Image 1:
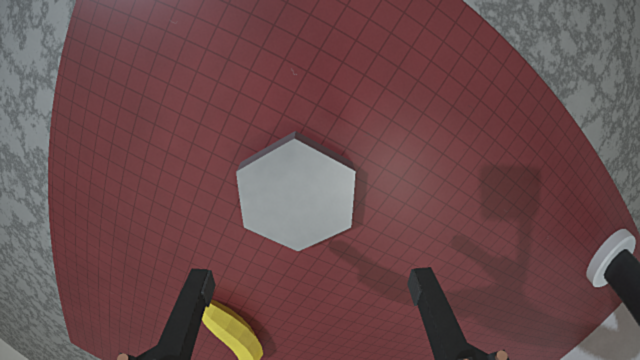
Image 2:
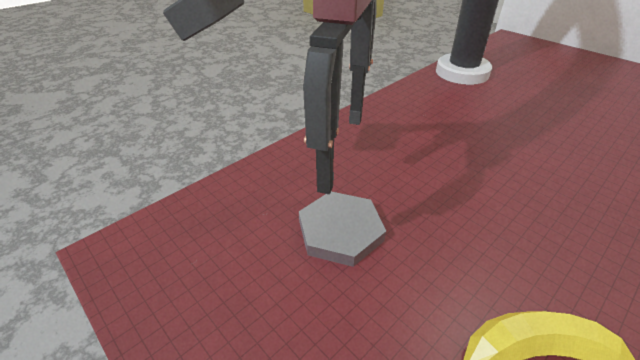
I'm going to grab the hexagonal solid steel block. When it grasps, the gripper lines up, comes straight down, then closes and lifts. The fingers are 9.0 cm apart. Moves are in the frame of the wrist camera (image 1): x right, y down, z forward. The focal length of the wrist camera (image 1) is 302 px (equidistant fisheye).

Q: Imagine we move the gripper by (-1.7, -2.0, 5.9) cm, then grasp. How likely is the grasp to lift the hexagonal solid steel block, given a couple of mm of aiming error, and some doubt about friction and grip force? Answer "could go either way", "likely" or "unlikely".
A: unlikely

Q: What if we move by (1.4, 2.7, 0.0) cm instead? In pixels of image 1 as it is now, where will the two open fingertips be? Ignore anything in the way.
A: (246, 330) and (431, 324)

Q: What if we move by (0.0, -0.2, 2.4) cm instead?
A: (228, 260) and (396, 259)

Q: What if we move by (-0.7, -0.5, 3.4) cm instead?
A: (222, 249) and (381, 249)

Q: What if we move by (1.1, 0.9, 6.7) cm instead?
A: (264, 260) and (396, 258)
